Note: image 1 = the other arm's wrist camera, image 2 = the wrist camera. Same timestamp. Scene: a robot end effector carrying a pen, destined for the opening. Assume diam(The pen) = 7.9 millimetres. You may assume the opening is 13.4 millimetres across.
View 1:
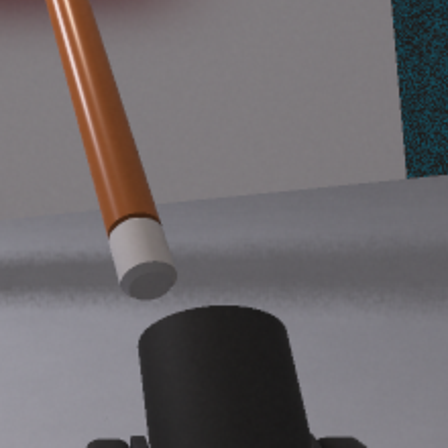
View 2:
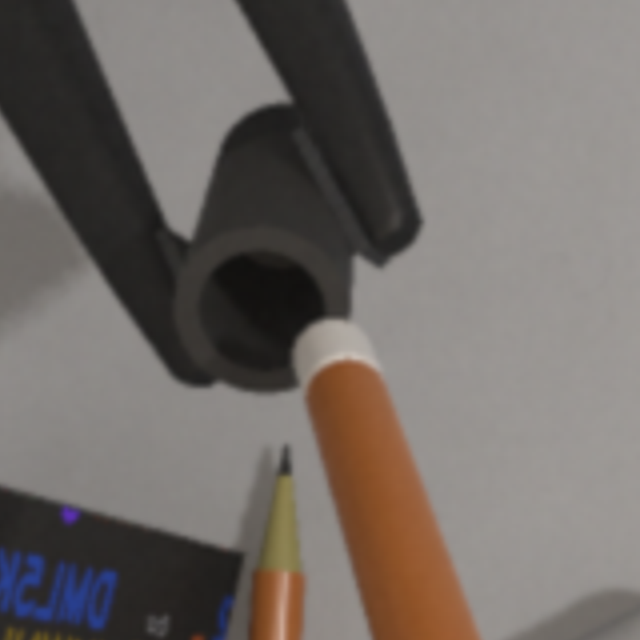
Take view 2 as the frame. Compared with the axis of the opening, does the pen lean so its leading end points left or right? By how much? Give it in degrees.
11° left

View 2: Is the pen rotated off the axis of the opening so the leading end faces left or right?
left

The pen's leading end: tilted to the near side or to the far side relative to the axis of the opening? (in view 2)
near side

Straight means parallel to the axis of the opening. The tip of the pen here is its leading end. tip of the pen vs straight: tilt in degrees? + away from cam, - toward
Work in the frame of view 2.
-2°

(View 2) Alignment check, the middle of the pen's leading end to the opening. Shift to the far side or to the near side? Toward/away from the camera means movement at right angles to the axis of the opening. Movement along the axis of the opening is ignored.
far side

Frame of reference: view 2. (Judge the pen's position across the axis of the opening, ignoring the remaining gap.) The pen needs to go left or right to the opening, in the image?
Left

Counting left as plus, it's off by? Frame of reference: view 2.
-7.6 mm
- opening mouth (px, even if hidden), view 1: (211, 341)
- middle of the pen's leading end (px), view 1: (150, 286)
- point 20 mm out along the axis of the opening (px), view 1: (188, 203)
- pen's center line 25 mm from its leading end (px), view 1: (112, 154)
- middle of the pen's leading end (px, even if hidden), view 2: (331, 352)
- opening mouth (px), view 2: (261, 311)
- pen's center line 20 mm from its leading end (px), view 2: (364, 452)
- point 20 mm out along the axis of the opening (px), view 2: (247, 388)
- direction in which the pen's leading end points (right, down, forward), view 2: [-0.03, -0.25, 0.97]
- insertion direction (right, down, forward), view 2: [0.15, -0.19, 0.97]
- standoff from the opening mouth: 10.1 mm
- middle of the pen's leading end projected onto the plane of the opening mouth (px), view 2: (335, 314)
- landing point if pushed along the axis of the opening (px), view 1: (160, 359)

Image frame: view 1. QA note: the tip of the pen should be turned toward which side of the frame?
Left

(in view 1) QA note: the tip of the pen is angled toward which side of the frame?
Right
